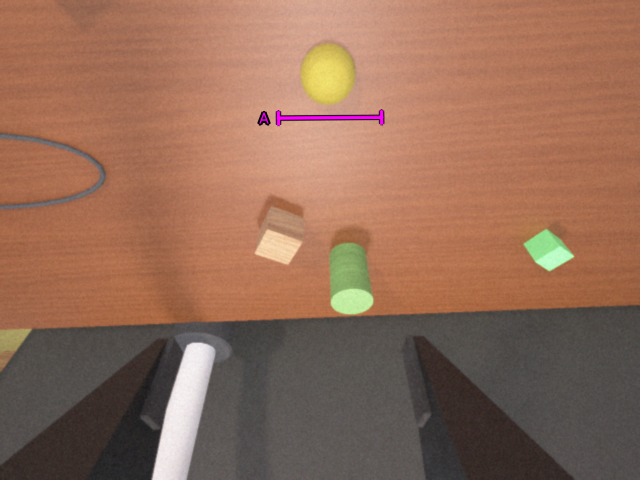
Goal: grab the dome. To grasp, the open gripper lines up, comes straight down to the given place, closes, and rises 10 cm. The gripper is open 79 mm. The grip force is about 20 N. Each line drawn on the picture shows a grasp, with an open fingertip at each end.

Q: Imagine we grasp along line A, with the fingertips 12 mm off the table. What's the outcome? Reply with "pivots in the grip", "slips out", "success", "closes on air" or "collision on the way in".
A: closes on air
